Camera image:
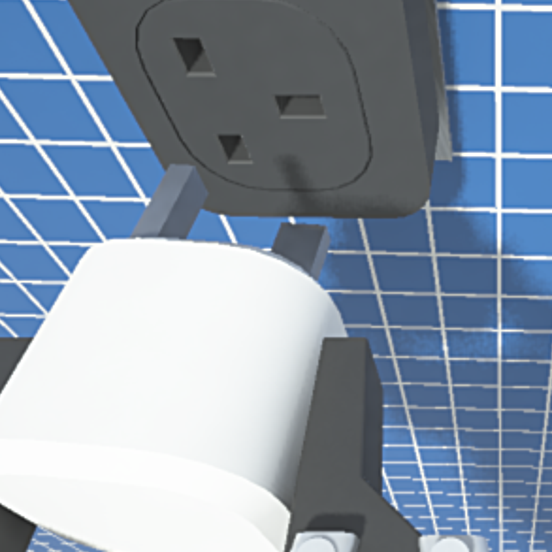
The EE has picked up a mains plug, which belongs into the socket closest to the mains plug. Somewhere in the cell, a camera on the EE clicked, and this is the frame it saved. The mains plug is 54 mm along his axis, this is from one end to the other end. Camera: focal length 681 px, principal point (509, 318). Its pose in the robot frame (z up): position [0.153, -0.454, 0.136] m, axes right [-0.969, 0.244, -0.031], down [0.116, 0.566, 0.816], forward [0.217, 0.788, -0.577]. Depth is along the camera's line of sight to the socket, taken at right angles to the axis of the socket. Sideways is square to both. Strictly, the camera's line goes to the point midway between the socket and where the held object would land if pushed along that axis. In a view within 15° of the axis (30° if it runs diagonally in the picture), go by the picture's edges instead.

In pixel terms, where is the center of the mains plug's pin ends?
(266, 226)

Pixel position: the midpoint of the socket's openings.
(262, 106)

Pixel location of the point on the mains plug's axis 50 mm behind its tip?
(156, 496)

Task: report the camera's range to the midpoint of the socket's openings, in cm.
15.0 cm

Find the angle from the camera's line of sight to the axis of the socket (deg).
42°

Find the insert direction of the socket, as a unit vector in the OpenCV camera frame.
[0.03, -0.82, 0.58]

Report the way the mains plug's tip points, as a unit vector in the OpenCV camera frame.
[0.09, -0.81, 0.58]

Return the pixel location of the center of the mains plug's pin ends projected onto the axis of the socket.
(223, 210)

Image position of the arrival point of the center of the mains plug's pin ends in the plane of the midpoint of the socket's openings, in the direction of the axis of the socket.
(299, 122)

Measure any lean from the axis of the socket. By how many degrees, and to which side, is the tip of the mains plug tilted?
3° to the right

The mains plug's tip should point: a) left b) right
a

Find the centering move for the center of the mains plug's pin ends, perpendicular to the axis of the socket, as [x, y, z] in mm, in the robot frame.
[5.3, -5.2, 0.0]

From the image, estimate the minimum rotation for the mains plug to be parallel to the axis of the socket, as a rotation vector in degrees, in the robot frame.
[-1, -3, 0]

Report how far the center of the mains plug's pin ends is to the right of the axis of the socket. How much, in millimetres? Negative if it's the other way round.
7.5

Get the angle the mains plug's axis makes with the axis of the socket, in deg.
3°
